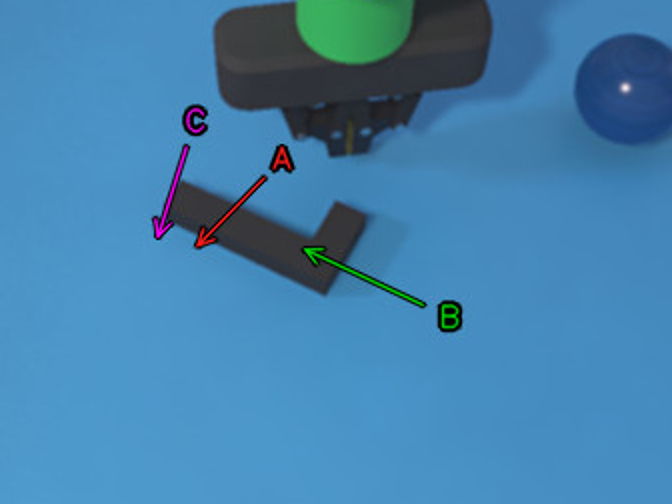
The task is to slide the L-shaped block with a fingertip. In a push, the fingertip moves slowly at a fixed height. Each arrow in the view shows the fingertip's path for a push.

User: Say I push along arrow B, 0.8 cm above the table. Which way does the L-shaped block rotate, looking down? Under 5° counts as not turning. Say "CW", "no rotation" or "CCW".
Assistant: no rotation
